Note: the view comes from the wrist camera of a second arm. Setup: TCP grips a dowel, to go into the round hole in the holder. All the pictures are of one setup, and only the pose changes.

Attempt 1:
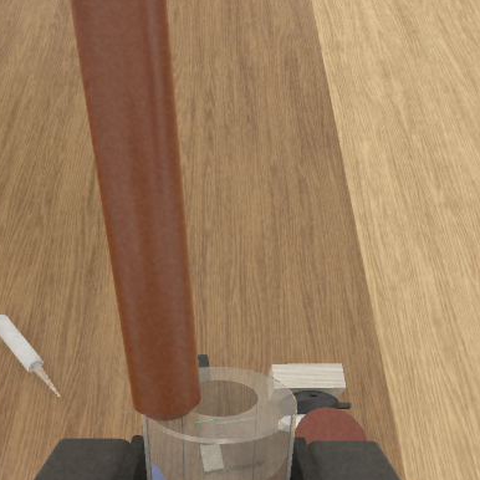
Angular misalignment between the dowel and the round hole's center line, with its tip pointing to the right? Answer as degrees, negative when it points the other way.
3.8

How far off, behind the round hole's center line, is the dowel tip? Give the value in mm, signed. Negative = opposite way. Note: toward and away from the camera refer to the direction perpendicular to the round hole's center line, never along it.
-4.0
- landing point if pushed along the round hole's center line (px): (168, 412)
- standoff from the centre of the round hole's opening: 0.4 mm

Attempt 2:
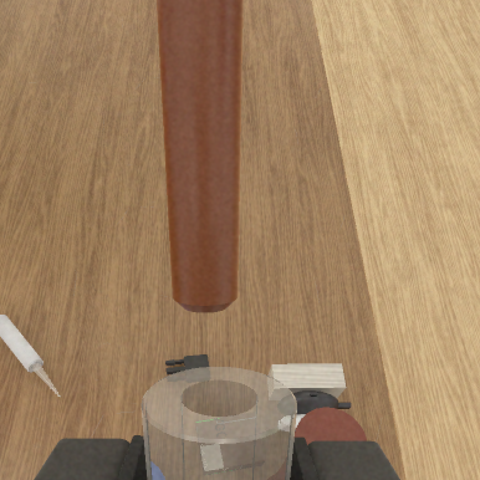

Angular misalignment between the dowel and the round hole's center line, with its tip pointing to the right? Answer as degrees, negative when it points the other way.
0.7

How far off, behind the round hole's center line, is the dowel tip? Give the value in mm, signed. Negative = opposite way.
3.4
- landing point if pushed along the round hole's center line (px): (205, 385)
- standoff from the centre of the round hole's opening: 11.7 mm

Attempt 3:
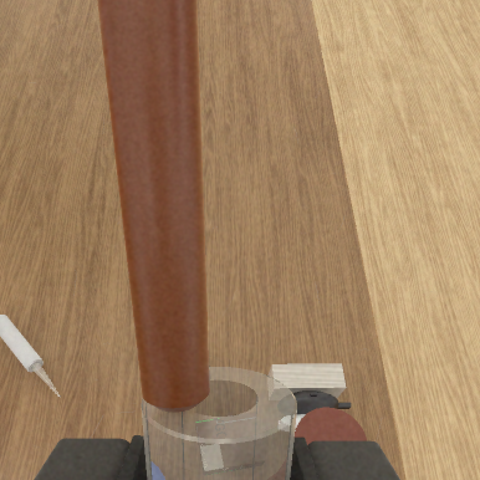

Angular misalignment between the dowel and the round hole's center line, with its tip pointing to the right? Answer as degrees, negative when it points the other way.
1.6

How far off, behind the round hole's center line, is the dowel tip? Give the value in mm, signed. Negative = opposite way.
-3.0
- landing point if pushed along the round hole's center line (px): (177, 408)
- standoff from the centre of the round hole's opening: 1.2 mm

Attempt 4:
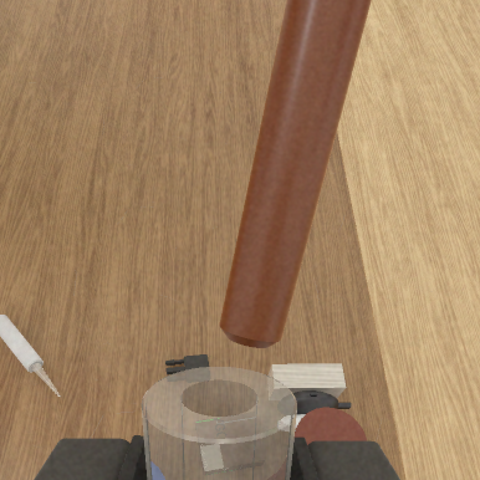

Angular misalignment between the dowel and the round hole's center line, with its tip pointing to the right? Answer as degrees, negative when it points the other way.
-10.8

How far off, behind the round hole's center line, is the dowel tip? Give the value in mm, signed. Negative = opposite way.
2.5
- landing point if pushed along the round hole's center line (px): (246, 389)
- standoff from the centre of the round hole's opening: 7.3 mm

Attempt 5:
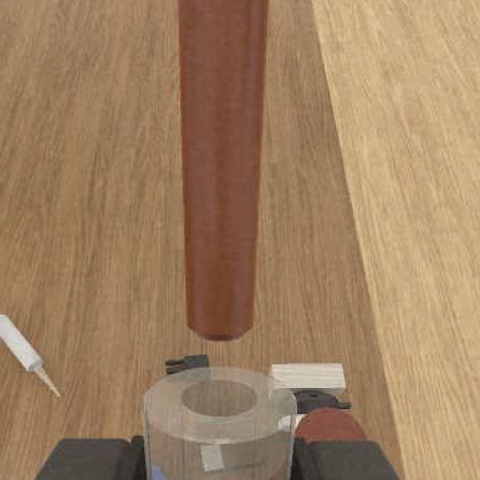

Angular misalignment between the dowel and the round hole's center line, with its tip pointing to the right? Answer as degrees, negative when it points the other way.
0.0

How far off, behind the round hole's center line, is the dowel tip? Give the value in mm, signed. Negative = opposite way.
0.0
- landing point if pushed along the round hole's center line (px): (219, 396)
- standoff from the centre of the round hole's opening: 9.1 mm

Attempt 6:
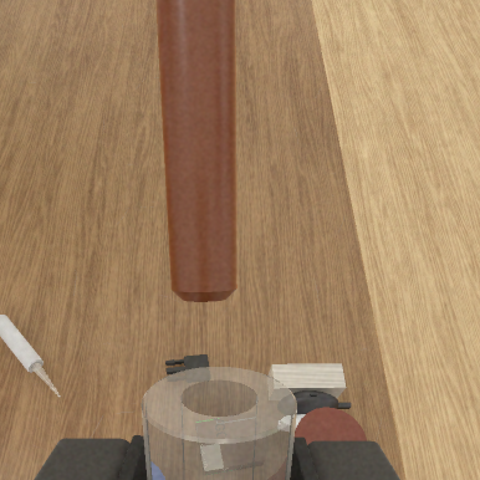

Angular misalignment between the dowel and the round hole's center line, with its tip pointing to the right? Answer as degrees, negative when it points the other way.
1.5

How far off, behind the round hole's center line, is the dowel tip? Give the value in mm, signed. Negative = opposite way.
3.2
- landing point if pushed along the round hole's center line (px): (205, 386)
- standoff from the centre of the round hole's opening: 12.7 mm

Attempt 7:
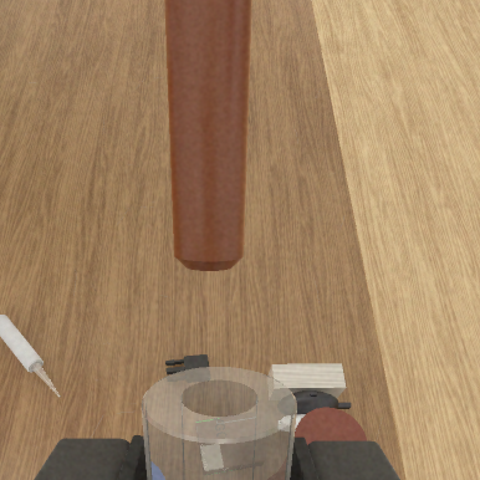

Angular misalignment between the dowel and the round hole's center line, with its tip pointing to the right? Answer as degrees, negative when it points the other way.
0.0

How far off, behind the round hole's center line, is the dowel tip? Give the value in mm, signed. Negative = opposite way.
2.4
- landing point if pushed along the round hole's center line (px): (209, 388)
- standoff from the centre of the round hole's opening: 17.0 mm

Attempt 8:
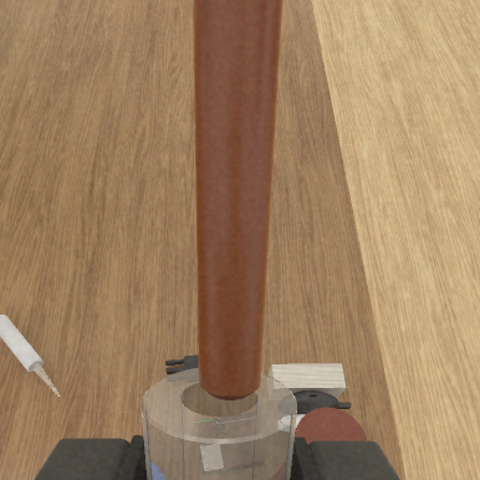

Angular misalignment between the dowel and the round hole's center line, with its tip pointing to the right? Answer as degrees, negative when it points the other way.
0.0

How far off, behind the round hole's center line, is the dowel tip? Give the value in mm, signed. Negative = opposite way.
1.0
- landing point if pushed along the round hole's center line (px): (229, 393)
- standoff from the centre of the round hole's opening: 0.5 mm
